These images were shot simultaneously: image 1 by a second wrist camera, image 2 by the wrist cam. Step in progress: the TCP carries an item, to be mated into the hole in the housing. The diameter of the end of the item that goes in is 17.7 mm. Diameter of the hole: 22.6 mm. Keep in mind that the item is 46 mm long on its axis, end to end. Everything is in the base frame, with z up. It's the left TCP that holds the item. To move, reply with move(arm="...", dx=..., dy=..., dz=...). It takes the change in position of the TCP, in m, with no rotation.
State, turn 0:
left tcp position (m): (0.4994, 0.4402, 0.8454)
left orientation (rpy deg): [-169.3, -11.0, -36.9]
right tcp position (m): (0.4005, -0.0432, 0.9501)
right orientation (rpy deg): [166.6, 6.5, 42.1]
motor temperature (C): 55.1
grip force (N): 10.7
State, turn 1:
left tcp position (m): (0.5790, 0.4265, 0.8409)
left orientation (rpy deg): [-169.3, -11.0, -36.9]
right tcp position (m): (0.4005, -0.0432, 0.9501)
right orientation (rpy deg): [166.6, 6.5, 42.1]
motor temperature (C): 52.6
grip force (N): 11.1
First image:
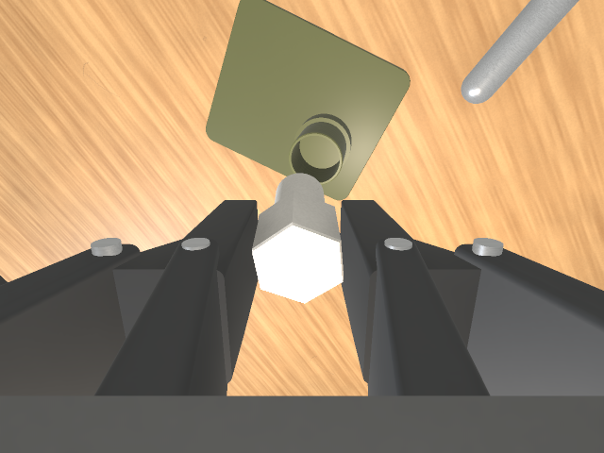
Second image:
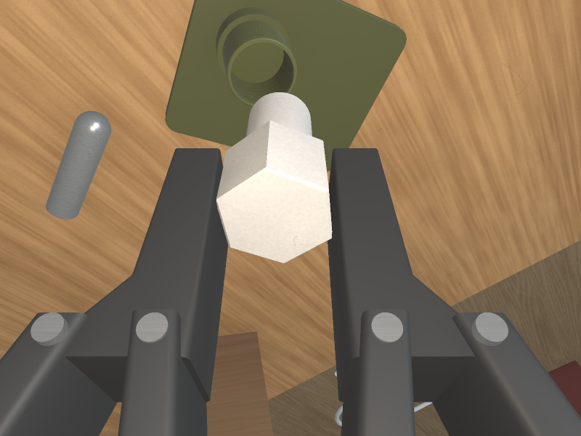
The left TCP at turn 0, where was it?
(0.4994, 0.4402, 0.8454)
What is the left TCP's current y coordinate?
0.4265
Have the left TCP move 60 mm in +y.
move(arm="left", dx=0.0000, dy=0.0600, dz=0.0000)
